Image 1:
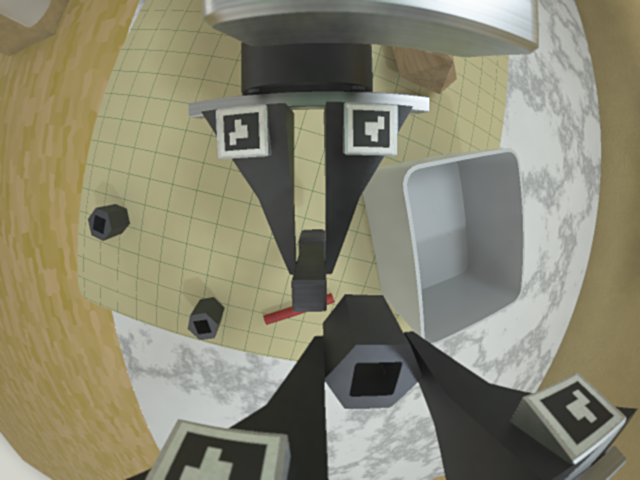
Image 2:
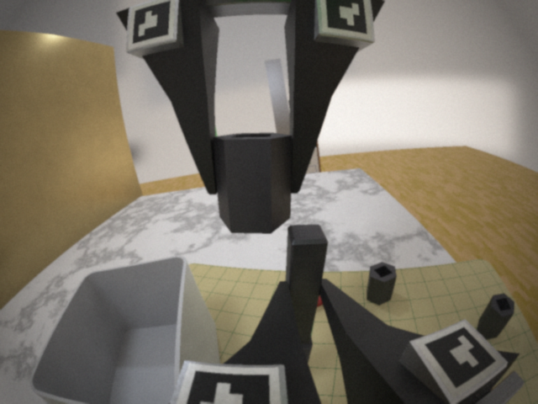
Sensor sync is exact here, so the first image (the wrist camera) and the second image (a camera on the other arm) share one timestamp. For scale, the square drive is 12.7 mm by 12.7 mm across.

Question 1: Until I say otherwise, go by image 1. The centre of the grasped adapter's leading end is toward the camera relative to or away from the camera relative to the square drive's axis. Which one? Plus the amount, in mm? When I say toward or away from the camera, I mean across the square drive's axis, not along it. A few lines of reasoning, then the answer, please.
Image 1: leading end at [360, 323], square drive at [309, 297]
Image 2: leading end at [254, 218], square drive at [307, 231]
Let g be the gap along the axis, d the offset away from image 1's camera, and s the offset to the right in image 1
s ≈ 17.2 mm
In image 1 it looks 8.5 mm out along the axis: 0.42 g + 0.88 d - 0.19 s = 8.5
In image 2 it looks 3.4 mm out along the axis: 0.87 g + 0.46 d - 0.16 s = 3.4
Solving: g = 0.0 mm, d = 13.4 mm
So: 13.4 mm away

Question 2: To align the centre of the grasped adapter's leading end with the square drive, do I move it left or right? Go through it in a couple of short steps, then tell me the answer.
Leading end at [360, 323], square drive at [309, 297]
Gap along the axis ≈ 0.1 mm
Pushed straight on, it lands at [360, 323]
Its miss has a component of 47.6 px right
Scale that way ≈ 2.76 px/mm
Offset = 47.6 / 2.76 = 17.2 mm
So: Left

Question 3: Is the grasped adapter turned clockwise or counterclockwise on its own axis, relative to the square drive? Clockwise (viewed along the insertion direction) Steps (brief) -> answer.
Across its leading end, its midline runs from [324, 322] to [393, 323]
Matched to the square drive, that would run from [324, 324] to [393, 321]
So it's rolled about 4° clockwise
So: Clockwise
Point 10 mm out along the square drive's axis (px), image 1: [308, 310]
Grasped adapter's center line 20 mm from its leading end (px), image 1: [368, 355]
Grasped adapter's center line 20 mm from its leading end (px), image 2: [252, 167]
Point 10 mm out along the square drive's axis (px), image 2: [309, 205]
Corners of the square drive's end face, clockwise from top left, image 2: [290, 224], [318, 223], [325, 238], [294, 239]
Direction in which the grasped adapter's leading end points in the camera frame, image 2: [0.02, 0.94, 0.35]
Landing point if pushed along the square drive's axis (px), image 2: [254, 218]
